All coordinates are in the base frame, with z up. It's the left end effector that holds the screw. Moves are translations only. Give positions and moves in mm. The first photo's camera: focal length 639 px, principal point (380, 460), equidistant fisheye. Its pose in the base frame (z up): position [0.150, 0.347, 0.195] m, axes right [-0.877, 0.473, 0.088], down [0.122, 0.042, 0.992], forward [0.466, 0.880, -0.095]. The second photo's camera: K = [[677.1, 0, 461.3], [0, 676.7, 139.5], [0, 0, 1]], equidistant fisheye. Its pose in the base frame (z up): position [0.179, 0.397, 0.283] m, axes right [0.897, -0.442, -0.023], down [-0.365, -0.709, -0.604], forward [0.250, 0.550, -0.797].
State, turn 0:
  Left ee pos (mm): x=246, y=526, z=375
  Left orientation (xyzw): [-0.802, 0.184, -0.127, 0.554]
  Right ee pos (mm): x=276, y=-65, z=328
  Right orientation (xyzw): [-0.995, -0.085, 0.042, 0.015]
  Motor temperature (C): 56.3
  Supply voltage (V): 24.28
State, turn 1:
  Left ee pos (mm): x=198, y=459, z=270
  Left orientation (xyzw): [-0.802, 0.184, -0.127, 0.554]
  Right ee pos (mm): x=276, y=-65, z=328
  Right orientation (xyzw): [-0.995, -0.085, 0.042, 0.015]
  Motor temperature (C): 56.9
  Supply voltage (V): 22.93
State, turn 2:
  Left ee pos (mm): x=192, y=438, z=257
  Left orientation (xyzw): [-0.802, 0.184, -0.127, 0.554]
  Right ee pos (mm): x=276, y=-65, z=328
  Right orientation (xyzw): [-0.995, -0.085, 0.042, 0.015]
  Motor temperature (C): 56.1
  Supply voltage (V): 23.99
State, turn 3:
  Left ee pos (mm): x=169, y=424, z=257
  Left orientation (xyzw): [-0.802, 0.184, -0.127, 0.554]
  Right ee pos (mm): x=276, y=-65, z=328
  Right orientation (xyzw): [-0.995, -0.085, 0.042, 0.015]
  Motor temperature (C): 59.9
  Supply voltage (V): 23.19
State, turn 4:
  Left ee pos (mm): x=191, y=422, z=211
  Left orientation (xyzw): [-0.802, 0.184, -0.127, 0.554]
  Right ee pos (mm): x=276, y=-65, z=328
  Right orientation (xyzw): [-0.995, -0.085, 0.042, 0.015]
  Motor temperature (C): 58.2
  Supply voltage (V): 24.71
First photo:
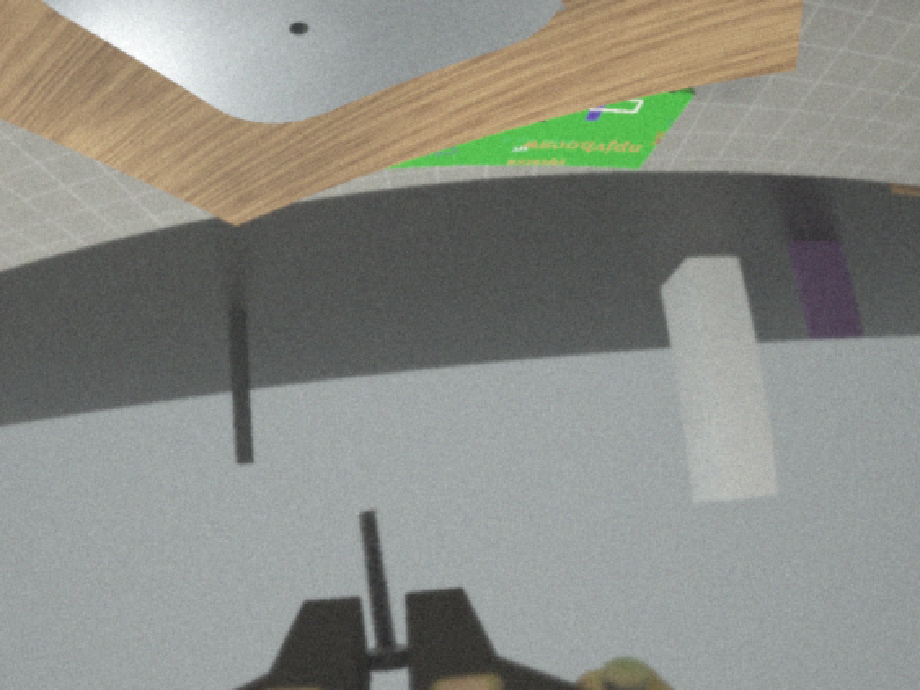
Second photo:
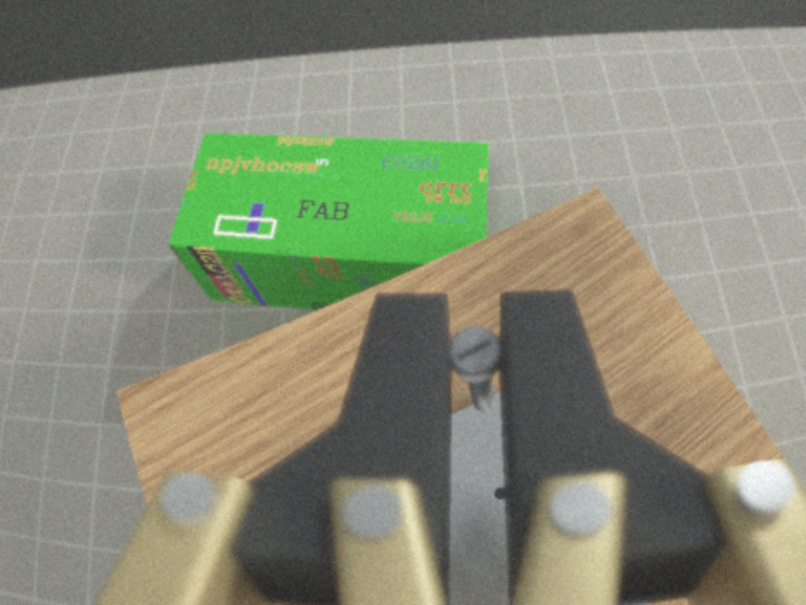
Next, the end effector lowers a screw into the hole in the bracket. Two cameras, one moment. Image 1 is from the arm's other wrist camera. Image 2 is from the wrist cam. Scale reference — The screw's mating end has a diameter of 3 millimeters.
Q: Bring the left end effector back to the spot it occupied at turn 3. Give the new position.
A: x=169, y=424, z=257
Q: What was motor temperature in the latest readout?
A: 58.2 C
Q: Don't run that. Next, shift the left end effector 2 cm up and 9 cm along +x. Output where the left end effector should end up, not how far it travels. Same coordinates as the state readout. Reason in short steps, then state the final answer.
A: Now at x=191, y=422, z=211
Move by x=90, y=0, z=20
x: 191 + 90 = 281
y: 422 + 0 = 422
z: 211 + 20 = 231
Answer: x=281, y=422, z=231
